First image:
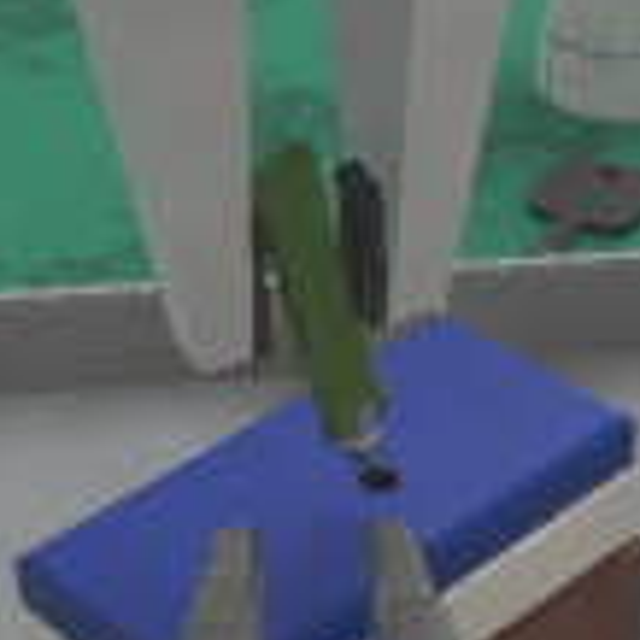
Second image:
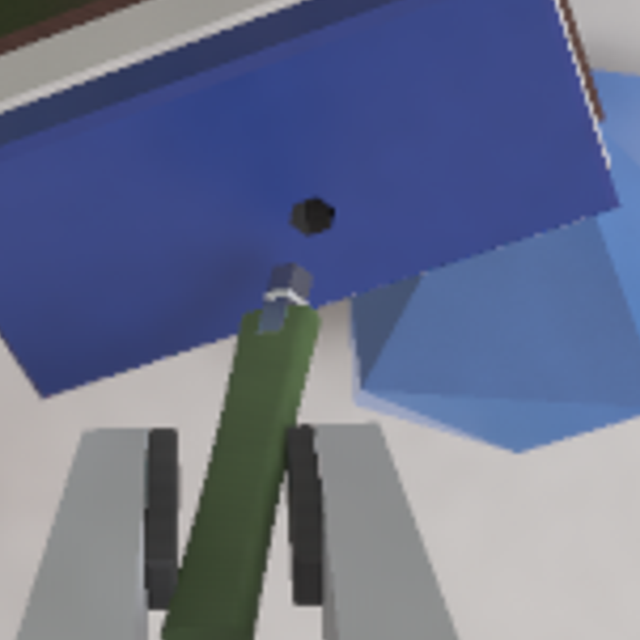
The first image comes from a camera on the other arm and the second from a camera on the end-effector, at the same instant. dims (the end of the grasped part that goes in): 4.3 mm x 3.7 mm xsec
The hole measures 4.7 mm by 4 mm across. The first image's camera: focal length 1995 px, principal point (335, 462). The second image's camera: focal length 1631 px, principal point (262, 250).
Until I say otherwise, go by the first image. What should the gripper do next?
Tilt the grasped part's back end 10° right and 11° away from the camera, pivoting on its leading end. Move the grasped part 1.2 mm right and 3.2 mm away from the camera. Then guide it straight in.
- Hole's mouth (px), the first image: (379, 480)
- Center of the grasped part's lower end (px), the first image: (366, 455)
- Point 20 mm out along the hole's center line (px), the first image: (373, 318)
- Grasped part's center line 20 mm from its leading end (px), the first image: (323, 317)
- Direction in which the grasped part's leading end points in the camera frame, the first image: [0.21, 0.64, 0.74]
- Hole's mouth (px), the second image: (312, 216)
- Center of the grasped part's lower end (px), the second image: (291, 277)
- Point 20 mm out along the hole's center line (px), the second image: (330, 358)
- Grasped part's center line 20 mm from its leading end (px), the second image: (251, 447)
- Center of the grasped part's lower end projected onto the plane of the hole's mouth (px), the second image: (287, 239)
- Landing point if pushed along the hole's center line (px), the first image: (367, 500)
